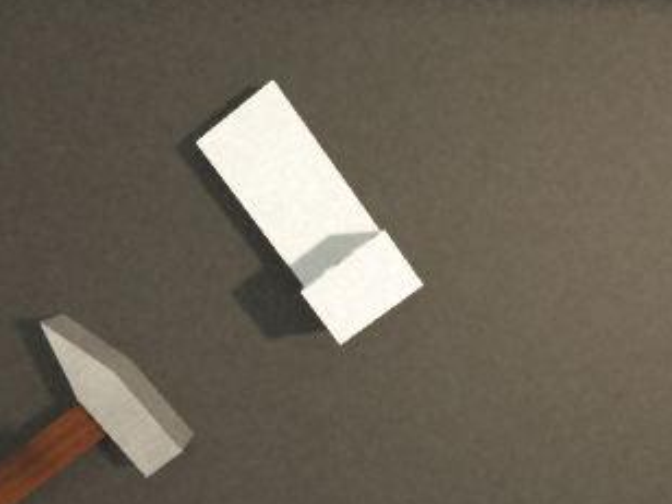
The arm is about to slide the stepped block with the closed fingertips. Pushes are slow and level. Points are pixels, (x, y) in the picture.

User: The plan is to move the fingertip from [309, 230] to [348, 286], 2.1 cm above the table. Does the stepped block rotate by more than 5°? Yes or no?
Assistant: No
